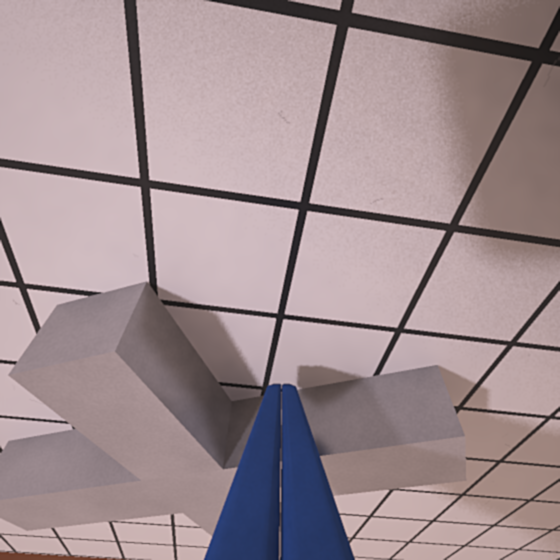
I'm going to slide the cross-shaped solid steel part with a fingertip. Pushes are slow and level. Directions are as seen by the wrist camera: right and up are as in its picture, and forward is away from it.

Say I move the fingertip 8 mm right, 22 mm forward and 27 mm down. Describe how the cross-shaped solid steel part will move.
It slides, and turns clockwise by about 20° (seen from above).

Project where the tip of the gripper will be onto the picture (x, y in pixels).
(305, 451)

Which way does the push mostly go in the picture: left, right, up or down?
down

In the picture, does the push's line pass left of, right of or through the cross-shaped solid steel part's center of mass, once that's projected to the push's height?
Right of it
